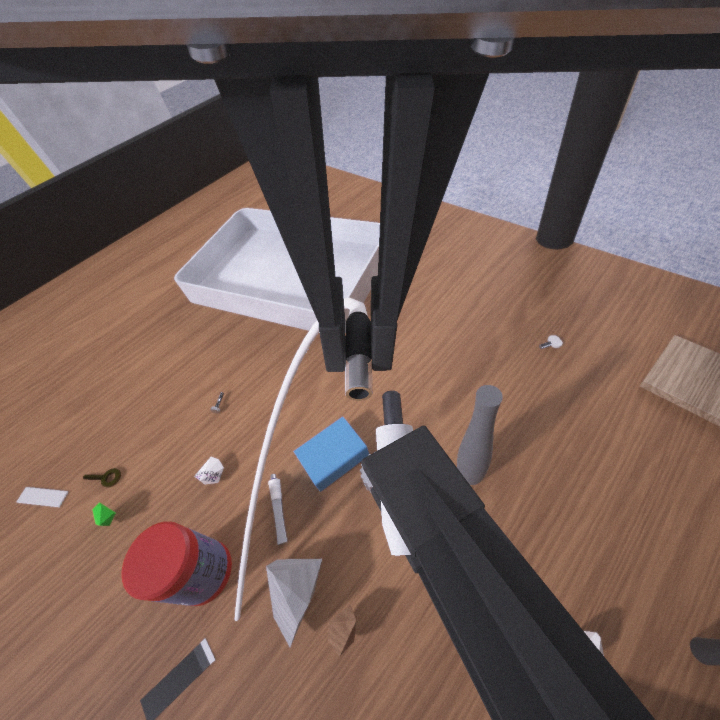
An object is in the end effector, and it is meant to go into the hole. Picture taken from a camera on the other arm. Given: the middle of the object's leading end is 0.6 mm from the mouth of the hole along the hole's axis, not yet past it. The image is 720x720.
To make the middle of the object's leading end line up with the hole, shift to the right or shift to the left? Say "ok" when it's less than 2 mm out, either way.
left

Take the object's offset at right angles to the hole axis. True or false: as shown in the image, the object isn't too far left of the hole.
True

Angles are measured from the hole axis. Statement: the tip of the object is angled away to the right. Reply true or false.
false

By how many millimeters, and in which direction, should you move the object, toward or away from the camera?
1 mm away from the camera

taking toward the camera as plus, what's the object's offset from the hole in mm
+1 mm

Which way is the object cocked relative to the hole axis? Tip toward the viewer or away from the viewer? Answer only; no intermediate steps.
toward

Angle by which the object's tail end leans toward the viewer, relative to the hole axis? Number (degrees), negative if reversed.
-12
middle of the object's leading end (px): (390, 392)
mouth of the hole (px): (358, 394)
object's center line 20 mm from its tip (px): (397, 460)
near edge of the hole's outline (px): (358, 388)
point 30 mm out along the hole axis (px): (359, 494)
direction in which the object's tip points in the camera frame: [-0.05, -0.91, 0.42]
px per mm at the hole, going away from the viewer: 1.7
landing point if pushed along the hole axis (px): (390, 391)
